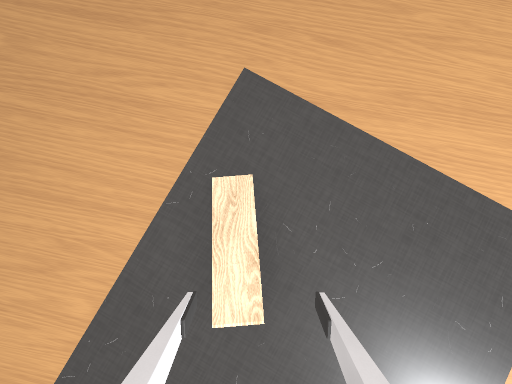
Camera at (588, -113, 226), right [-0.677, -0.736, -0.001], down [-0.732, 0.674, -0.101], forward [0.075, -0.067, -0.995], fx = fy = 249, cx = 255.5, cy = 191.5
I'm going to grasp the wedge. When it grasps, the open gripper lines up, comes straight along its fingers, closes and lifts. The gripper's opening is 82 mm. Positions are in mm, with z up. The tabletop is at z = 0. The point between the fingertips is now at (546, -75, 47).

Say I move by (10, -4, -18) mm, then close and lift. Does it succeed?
Yes.

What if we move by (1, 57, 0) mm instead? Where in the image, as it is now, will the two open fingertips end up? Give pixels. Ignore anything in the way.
(133, 356) and (253, 357)

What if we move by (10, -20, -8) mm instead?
(210, 266) and (322, 266)

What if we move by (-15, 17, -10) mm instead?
(196, 325) and (309, 326)

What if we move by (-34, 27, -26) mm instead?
(207, 345) and (312, 345)

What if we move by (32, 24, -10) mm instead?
(146, 284) and (257, 284)

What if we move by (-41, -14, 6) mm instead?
(251, 334) and (374, 334)

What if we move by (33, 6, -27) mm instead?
(172, 262) and (273, 262)
